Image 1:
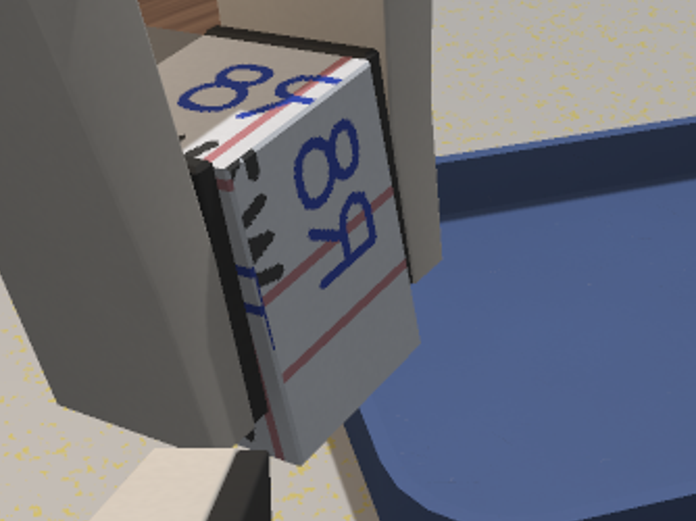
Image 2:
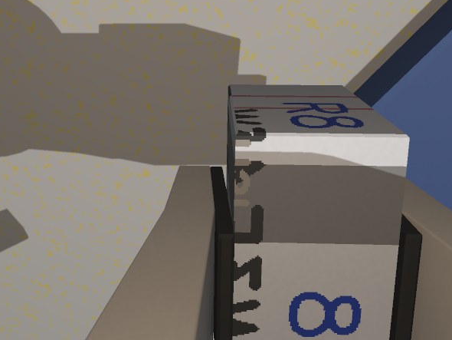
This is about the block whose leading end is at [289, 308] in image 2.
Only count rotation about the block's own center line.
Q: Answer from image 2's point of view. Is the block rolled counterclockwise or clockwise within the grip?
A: clockwise
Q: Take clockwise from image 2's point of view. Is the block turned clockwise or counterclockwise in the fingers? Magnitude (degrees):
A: clockwise, 2 degrees
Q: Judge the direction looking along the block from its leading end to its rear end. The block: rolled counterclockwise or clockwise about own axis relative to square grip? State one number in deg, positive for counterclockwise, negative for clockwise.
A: 2
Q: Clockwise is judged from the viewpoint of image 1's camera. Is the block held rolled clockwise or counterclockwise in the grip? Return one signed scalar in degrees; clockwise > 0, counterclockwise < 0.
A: -2
